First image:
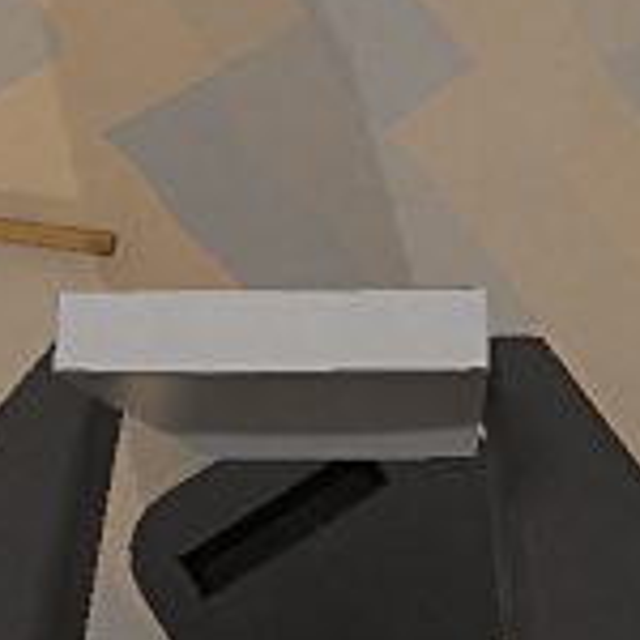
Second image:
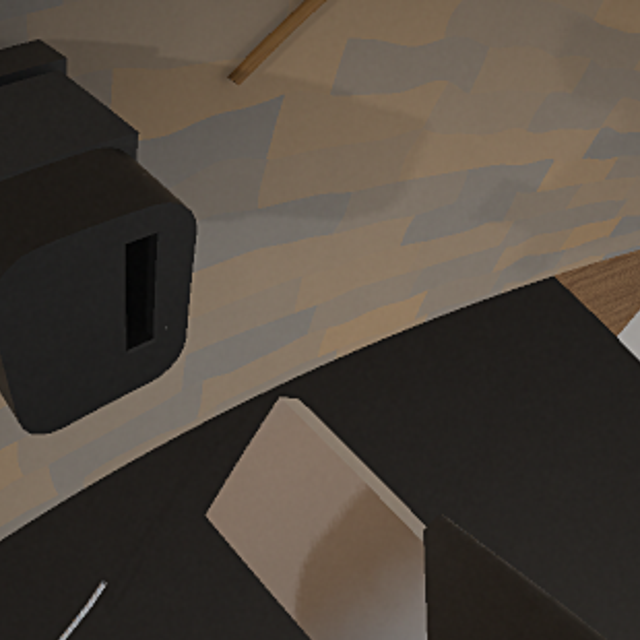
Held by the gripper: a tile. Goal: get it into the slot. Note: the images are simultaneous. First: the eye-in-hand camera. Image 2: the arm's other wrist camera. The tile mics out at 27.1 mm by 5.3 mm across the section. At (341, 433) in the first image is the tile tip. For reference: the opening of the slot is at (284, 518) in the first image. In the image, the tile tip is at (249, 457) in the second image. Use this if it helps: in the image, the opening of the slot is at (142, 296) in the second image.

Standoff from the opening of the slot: 39 mm

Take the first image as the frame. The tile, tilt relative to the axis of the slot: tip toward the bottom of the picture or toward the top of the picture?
Up

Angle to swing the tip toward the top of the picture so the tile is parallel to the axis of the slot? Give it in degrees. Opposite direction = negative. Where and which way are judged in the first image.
-4

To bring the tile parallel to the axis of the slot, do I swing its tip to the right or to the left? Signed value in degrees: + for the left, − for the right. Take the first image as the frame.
5

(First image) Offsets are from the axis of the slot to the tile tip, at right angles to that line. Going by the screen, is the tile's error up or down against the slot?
The error is up on the screen.

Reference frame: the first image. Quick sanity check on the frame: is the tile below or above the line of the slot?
Above

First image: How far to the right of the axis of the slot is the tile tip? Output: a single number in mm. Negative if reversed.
7

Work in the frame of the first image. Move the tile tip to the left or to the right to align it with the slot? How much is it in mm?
7 mm left
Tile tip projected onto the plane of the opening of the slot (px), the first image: (342, 485)
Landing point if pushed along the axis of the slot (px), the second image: (140, 328)
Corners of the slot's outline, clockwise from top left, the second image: (127, 245), (159, 234), (154, 340), (128, 352)
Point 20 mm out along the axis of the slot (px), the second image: (196, 358)
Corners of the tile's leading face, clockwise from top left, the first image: (211, 407), (474, 405), (475, 456), (210, 458)
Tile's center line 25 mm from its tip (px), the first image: (317, 399)
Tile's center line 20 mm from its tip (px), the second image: (319, 534)

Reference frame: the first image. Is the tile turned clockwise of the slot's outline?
Yes.

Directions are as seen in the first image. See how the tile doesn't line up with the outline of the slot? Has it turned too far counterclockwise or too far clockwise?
clockwise

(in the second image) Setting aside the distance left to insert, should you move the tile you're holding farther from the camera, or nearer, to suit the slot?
Nearer

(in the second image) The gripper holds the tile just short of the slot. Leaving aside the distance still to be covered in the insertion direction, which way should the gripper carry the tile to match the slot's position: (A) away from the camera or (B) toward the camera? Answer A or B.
B

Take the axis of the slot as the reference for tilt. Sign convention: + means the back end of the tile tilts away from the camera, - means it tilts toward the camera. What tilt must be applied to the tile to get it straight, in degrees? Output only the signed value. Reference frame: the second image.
+6

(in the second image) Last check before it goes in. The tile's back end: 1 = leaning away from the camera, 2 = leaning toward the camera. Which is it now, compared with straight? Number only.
2
